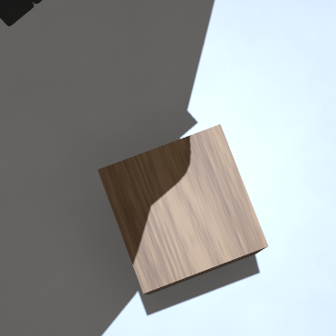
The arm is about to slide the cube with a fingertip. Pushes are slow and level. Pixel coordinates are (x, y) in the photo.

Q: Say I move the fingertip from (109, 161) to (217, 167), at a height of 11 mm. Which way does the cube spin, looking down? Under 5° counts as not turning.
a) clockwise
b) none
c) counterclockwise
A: a
